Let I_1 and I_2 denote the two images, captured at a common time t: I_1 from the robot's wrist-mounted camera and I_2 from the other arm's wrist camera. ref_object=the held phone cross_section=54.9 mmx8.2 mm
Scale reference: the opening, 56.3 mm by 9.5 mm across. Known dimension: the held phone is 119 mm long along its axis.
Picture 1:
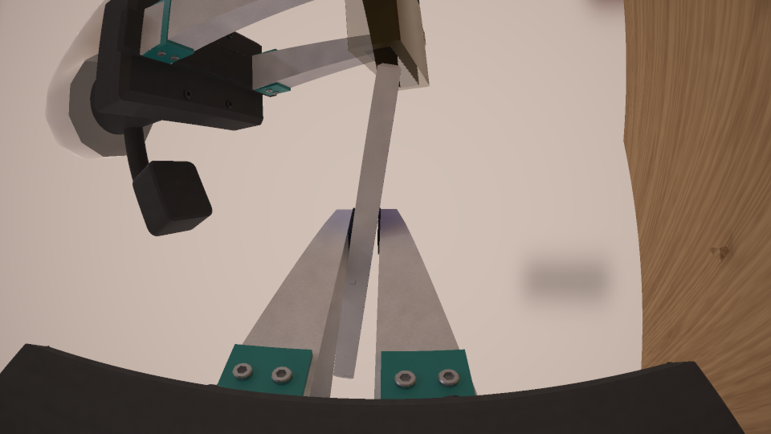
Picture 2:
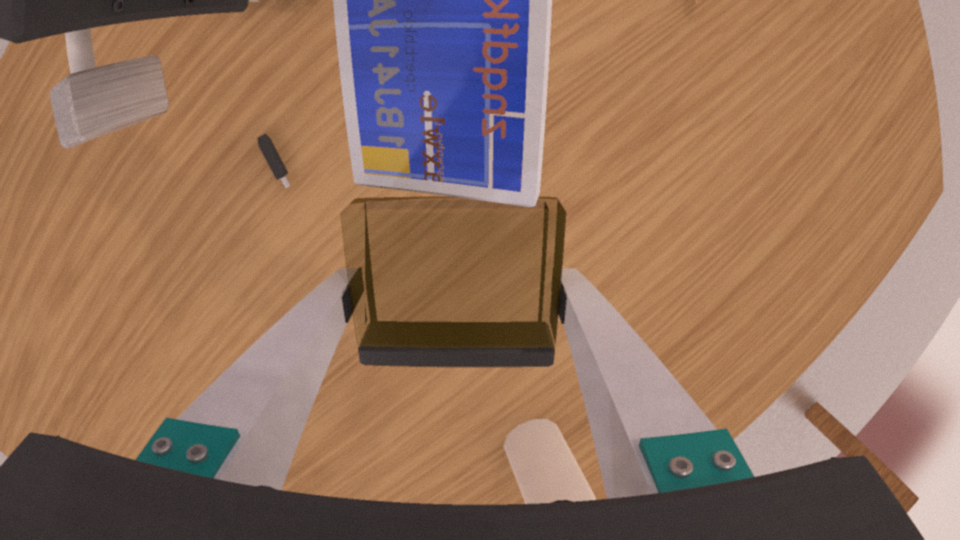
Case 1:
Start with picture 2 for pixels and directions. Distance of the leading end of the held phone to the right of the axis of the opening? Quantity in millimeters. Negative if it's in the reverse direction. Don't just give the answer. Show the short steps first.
Tip at [443, 190], opening at [453, 203]
Gap along the axis ≈ 4.7 mm
Pushed straight in, it lands at [444, 206]
Its miss has a component of 9.1 px to the left
Scale that way ≈ 3.36 px/mm
Offset = 9.1 / 3.36 = 2.7 mm
Final answer: -2.7
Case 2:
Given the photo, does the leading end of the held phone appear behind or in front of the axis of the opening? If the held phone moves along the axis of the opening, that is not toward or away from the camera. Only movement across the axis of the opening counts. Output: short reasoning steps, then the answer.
Picture 2: tip at [443, 190], opening at [453, 203]
Picture 1: tip at [389, 80], opening at [396, 70]
Let g be the gap along the axis, d the offset away from picture 2's camera, and s the offset to the right in picture 2
s ≈ -2.7 mm
In picture 2 it looks 3.9 mm out along the axis: 0.96 g + 0.26 d = 3.9
In picture 1 it looks -3.1 mm across the axis (right is positive): 0.96 d + 0.28 s = -3.1
Solving: g = 4.7 mm, d = -2.4 mm
Final answer: in front
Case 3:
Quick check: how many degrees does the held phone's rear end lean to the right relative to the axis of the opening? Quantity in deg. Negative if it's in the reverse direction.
-1
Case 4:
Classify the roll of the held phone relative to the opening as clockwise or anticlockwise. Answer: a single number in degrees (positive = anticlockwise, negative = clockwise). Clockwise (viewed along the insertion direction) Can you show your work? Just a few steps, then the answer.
Across its tip, its midline runs from [365, 181] to [531, 202]
Matched to the opening, that would run from [357, 192] to [532, 191]
So it's rolled about 15° clockwise
Final answer: -15
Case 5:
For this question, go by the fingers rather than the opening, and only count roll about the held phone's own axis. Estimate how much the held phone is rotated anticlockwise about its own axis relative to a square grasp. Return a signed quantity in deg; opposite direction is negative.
0
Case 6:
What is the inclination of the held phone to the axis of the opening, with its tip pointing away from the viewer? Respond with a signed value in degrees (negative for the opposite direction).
14
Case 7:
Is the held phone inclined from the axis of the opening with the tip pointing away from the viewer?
yes
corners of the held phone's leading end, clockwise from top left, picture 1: [382, 63], [397, 65], [394, 93], [384, 91]
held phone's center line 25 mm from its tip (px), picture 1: [380, 139]
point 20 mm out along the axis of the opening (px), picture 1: [400, 116]
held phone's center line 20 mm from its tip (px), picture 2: [441, 126]
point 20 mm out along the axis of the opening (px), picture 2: [452, 137]
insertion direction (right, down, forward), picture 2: [0.00, 0.92, 0.40]
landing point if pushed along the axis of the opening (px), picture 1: [388, 70]
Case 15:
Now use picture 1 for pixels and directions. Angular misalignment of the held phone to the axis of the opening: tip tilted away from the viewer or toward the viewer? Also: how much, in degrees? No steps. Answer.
3 deg toward
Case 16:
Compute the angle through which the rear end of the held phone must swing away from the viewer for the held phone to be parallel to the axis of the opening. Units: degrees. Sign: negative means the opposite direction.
-3
